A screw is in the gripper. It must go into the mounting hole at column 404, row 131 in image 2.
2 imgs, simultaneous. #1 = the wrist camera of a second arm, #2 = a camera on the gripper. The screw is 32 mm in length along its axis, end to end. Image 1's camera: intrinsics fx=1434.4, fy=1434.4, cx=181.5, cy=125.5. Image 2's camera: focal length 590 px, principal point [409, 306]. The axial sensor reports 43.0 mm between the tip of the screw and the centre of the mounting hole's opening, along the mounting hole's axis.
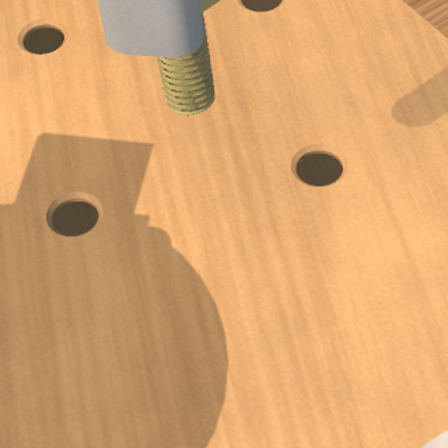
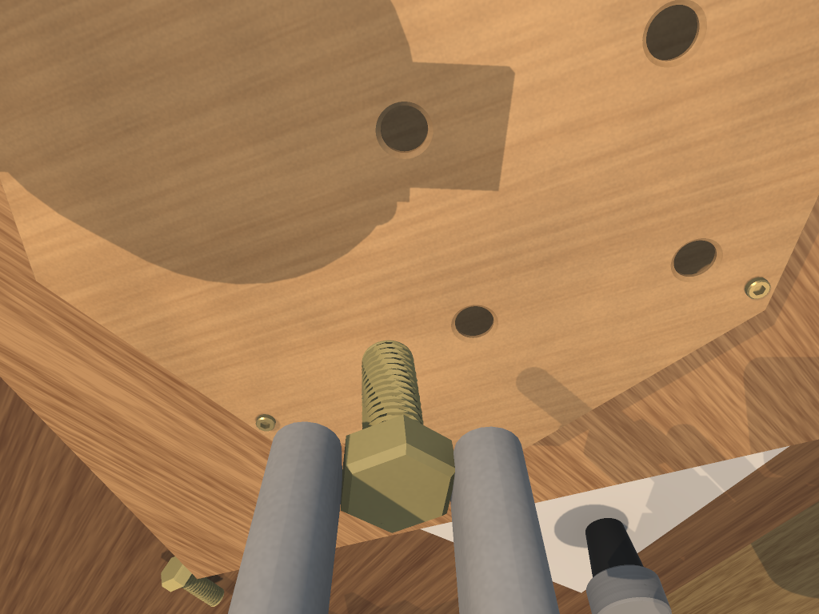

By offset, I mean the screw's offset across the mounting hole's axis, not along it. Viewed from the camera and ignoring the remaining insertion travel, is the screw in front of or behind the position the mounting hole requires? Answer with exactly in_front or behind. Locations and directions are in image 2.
behind
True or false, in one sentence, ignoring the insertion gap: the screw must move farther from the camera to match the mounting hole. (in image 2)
False, it must not move farther from the camera.
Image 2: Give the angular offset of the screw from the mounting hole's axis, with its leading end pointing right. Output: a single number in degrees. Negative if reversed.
-4
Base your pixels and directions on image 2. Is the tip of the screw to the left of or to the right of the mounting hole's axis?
Left
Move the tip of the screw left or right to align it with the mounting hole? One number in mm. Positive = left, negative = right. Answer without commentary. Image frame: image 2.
-2.0
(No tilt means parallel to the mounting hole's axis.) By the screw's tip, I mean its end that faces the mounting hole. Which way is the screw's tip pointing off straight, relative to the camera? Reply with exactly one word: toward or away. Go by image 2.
away
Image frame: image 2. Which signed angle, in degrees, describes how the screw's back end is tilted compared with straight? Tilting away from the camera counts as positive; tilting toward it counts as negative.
-3°
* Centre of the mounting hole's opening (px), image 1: [74, 214]
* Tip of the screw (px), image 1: [190, 99]
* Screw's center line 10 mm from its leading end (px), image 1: [184, 60]
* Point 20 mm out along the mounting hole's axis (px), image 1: [61, 154]
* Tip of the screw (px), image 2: [387, 360]
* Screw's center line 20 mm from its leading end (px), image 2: [393, 435]
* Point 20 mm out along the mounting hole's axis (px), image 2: [404, 163]
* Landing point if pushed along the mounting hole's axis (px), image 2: [392, 251]
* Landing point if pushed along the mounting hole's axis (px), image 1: [206, 235]
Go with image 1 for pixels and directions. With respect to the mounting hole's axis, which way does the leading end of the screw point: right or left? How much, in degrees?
2° right
